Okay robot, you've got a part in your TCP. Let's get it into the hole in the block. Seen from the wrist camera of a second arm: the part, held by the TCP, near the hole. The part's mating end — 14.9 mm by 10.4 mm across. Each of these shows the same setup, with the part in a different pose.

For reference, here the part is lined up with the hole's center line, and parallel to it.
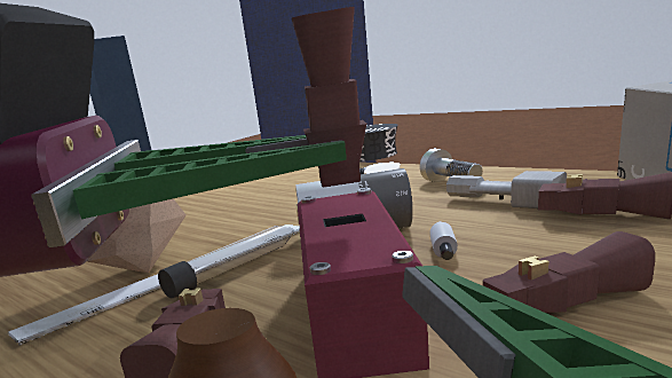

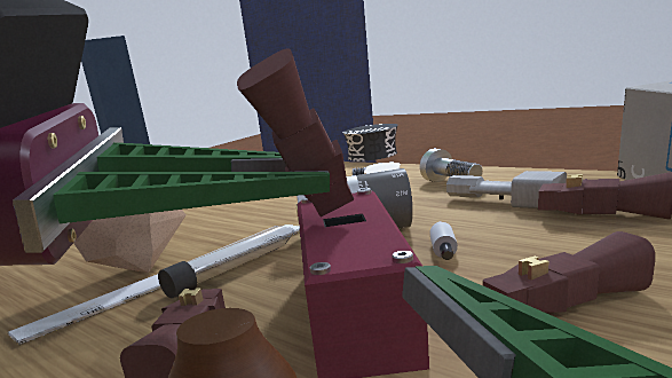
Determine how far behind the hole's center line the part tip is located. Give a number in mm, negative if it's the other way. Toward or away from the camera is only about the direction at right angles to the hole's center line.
3.7

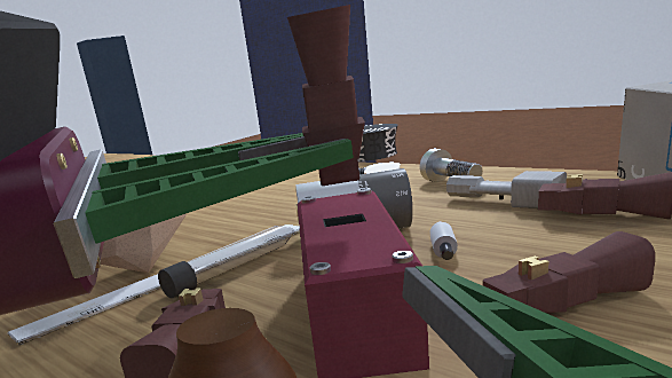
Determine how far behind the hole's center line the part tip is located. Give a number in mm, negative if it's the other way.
0.0

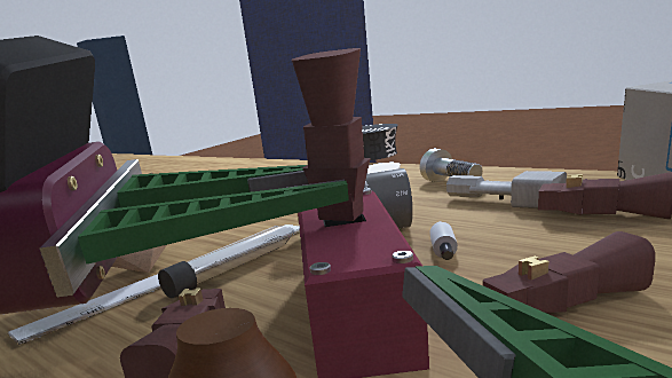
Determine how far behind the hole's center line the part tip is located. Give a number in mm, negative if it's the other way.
-2.3

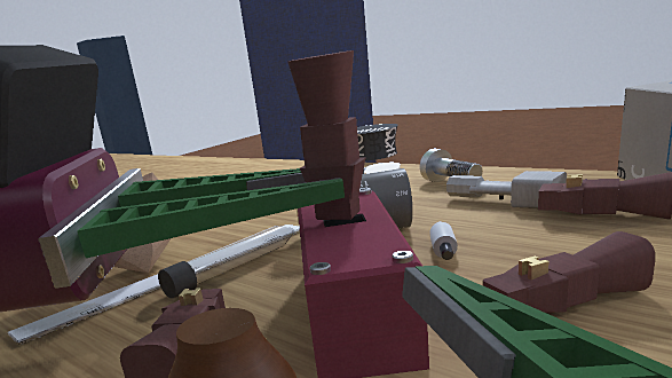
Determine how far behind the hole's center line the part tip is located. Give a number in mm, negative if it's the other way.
0.0

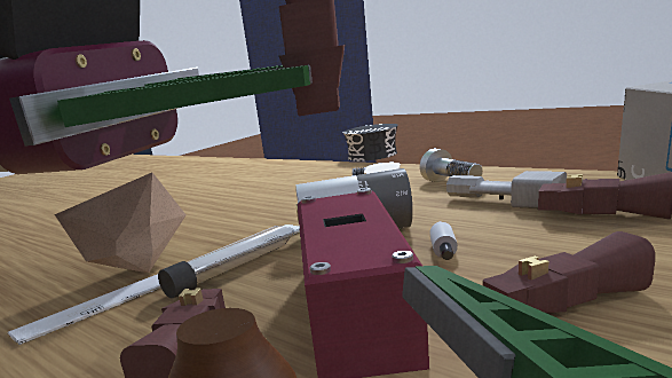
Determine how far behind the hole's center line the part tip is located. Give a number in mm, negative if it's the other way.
-0.7

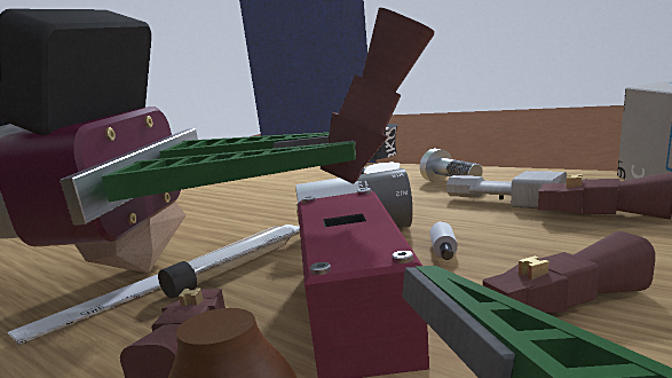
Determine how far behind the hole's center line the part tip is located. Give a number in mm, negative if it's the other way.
6.1

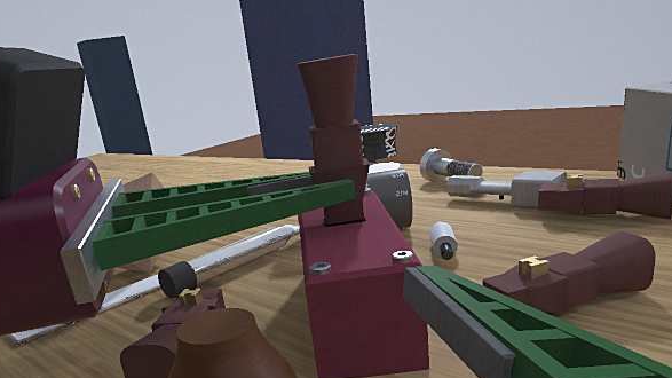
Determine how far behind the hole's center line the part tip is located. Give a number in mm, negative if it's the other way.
-0.1
